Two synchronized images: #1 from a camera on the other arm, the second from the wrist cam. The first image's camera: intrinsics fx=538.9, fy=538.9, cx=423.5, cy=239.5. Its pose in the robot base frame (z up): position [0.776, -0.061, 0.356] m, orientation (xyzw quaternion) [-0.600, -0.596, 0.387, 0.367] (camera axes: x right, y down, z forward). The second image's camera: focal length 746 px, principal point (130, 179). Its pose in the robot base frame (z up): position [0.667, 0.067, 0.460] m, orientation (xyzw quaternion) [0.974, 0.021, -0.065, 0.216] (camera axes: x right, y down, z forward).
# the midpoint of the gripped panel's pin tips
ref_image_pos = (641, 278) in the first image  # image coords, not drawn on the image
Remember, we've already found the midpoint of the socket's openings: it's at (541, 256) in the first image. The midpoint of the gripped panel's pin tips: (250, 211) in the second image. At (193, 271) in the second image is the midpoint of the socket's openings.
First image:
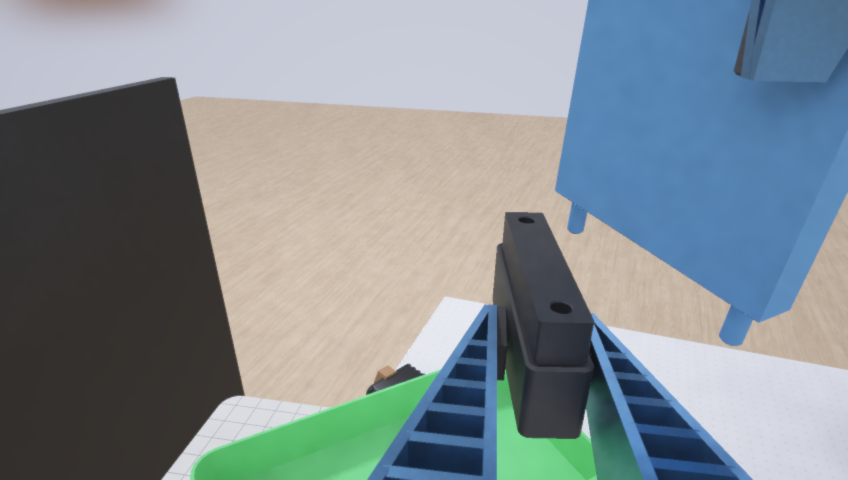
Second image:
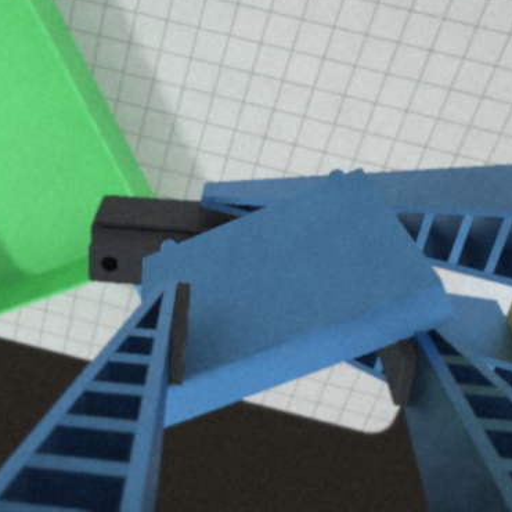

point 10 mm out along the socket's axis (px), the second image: (191, 291)
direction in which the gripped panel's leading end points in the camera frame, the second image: [0.04, -0.37, 0.93]
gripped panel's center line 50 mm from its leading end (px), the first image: (713, 33)
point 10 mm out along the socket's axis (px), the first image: (546, 218)
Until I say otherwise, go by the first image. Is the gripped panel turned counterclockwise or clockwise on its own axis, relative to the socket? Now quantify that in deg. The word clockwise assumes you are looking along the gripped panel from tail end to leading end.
counterclockwise, 27°
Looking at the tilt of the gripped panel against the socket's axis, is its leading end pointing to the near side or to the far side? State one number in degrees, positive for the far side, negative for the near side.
4
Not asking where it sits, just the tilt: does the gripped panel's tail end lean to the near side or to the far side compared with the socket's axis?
near side
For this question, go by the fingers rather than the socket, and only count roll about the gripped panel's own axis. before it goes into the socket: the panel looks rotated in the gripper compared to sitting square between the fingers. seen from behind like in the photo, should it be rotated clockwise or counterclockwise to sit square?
clockwise
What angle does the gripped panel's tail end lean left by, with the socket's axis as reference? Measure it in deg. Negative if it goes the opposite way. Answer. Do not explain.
-3
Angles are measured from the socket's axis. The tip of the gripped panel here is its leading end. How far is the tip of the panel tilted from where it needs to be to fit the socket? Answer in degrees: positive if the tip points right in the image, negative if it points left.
-3°
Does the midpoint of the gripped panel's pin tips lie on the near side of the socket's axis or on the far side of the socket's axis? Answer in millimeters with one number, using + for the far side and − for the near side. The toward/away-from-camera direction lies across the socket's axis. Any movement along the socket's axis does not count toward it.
-6
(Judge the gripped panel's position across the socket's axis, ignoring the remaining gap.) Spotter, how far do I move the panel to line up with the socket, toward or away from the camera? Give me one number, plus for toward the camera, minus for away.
-6 mm
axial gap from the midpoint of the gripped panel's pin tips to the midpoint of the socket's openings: 2 mm
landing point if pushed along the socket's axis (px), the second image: (250, 208)
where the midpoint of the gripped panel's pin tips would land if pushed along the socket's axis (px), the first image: (639, 286)
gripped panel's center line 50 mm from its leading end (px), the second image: (282, 324)
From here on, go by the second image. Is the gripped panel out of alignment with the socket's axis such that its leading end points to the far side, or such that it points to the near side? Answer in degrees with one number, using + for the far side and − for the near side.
1
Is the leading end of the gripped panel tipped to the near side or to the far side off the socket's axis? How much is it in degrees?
far side, 1°
